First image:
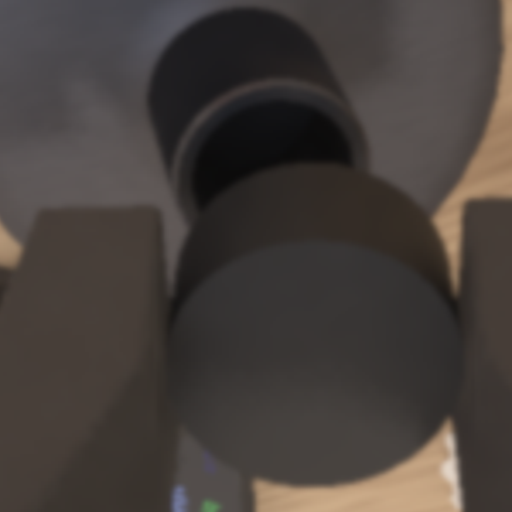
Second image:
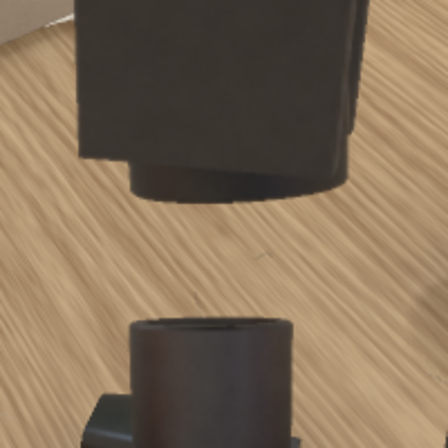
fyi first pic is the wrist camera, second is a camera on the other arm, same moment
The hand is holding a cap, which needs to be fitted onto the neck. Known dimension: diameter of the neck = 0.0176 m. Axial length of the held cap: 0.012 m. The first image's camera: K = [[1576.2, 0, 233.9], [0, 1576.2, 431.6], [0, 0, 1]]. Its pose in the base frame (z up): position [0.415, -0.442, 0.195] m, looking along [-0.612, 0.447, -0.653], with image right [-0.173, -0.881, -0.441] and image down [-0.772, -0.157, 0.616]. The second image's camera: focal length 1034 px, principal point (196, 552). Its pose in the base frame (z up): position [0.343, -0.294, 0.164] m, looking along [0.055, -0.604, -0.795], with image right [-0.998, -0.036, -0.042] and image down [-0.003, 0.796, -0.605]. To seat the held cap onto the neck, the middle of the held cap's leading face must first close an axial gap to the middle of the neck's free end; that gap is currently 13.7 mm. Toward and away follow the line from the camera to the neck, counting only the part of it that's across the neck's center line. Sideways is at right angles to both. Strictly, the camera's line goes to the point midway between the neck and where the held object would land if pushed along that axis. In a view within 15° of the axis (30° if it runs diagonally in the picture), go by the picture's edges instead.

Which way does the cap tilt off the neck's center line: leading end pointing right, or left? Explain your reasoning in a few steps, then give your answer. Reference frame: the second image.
Leading end at (238, 185)
10 mm back along its center line: (234, 79)
If it were straight, that would be at (238, 80)
The difference has a component of 4.0 px left
At about 10.05 px/mm, that's 4.0 / 10.05 = 0.4 mm
Its rear end leans asin(0.4 / 10) = 2° that way, so its leading end points right
Answer: right

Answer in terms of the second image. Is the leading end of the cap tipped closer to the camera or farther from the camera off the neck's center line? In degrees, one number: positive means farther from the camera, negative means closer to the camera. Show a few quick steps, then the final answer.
If it were straight, the cap would be seen about 93° from end-on
It's seen about 82° from end-on
Its rear end leans 93 - 82 = 11° closer to the camera, so its leading end points farther from the camera
Answer: +11
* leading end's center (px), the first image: (312, 286)
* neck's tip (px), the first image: (273, 176)
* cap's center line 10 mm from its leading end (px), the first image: (313, 355)
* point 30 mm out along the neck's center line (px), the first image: (353, 369)
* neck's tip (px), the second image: (210, 321)
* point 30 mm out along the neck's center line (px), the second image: (208, 11)
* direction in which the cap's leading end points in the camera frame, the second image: [0.06, 0.89, 0.46]
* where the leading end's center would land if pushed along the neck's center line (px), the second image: (238, 321)
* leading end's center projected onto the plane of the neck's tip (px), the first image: (279, 206)
